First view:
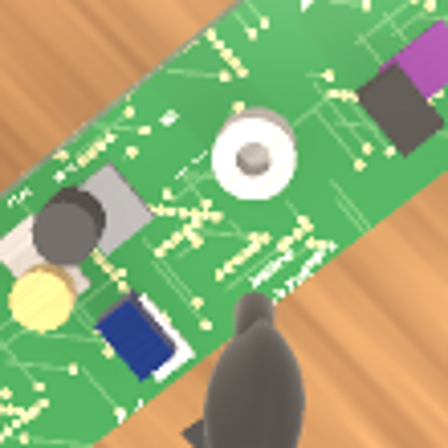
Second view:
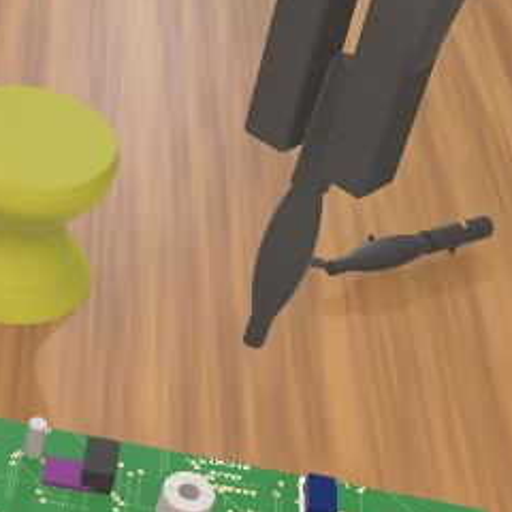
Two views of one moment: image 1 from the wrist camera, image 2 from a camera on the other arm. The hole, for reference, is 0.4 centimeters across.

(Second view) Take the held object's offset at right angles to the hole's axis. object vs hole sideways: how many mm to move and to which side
2 mm, left
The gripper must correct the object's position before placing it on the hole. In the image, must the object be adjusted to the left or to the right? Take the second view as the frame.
To the left
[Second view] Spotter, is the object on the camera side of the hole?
No
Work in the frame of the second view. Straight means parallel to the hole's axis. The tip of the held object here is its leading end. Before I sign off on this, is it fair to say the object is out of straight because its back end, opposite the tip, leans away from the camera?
Yes
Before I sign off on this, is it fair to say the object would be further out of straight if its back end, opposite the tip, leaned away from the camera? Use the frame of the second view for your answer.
Yes
